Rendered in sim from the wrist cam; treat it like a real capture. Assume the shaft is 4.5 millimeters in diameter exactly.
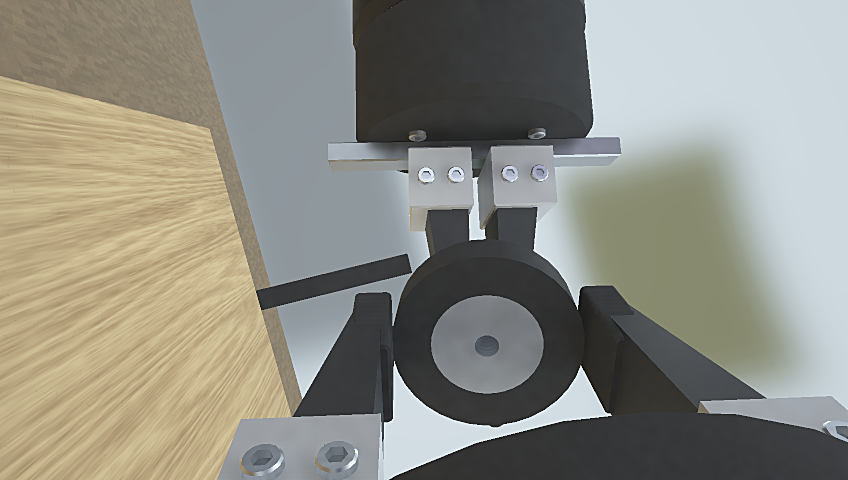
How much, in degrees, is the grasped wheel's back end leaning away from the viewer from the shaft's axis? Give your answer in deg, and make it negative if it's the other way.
-4
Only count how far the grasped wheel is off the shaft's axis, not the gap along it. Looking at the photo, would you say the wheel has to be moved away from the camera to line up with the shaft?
Yes
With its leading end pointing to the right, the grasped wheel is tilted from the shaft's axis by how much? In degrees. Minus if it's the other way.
6
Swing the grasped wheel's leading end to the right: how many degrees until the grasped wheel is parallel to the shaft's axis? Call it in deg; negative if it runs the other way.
-6
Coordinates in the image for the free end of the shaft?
[496, 423]
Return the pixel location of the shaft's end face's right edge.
[501, 421]
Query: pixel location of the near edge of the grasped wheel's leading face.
[465, 240]
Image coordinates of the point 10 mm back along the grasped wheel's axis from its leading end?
[486, 344]
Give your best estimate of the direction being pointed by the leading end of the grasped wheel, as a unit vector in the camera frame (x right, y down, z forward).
[0.07, -0.34, 0.94]
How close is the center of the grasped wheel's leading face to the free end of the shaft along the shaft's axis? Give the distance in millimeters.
2.3 mm
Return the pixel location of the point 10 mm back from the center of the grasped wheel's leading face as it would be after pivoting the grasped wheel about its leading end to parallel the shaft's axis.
[492, 345]
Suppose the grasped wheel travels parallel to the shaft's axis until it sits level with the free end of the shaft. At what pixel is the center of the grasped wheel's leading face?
[483, 315]
